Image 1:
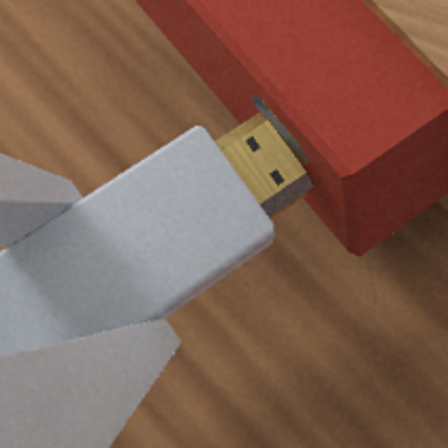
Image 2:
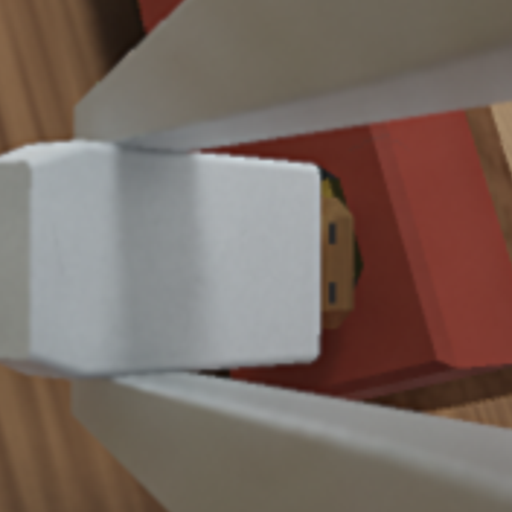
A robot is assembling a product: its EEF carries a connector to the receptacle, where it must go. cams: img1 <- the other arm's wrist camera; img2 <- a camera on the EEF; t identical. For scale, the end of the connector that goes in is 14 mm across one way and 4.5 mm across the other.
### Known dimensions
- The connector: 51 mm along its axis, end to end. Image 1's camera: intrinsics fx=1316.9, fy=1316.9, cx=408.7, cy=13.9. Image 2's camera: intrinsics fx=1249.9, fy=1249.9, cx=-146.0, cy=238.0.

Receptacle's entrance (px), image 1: (279, 127)
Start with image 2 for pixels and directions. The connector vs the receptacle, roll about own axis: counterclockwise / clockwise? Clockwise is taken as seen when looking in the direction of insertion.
Clockwise
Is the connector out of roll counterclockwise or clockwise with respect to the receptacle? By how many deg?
Clockwise, 17°
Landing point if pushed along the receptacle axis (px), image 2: (341, 263)
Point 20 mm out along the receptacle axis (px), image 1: (167, 200)
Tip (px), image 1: (287, 149)
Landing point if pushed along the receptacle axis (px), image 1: (294, 144)
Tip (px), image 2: (334, 263)
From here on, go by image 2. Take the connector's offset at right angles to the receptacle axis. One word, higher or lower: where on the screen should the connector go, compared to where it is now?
higher
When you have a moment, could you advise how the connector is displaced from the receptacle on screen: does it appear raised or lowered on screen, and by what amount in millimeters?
Lowered, 3.7 mm
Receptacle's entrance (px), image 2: (332, 228)
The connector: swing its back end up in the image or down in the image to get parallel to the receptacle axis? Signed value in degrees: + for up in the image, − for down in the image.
0
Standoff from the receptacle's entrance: 1.3 mm
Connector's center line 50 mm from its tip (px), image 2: (8, 259)
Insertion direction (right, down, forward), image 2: [0.78, 0.02, 0.63]
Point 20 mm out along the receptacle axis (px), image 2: (223, 224)
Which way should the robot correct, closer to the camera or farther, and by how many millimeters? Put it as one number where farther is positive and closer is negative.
+1.2 mm
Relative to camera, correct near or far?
Far
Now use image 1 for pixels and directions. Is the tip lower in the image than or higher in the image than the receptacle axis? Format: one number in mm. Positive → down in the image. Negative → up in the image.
3.5
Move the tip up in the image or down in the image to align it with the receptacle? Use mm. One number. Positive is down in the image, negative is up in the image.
-3.5
